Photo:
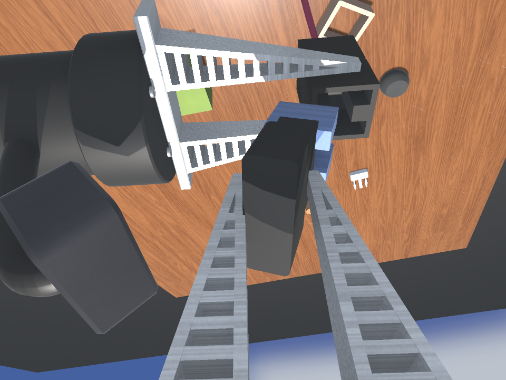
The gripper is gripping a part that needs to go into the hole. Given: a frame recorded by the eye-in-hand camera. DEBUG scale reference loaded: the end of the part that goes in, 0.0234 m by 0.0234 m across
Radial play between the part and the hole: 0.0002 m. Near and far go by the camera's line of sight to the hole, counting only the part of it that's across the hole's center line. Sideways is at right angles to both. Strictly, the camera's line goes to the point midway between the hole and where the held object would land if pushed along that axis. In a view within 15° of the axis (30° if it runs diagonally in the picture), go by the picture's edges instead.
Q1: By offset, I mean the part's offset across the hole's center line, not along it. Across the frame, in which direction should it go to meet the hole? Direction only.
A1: right
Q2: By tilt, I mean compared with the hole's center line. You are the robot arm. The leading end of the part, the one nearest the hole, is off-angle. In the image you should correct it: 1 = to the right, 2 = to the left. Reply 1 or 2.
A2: 2
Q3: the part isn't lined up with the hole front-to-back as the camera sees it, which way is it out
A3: forward, toward the camera
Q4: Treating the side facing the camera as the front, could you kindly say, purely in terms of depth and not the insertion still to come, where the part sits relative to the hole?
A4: In front of it
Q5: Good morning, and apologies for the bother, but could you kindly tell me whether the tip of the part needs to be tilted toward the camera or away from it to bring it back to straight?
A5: Toward
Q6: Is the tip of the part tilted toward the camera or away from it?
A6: away
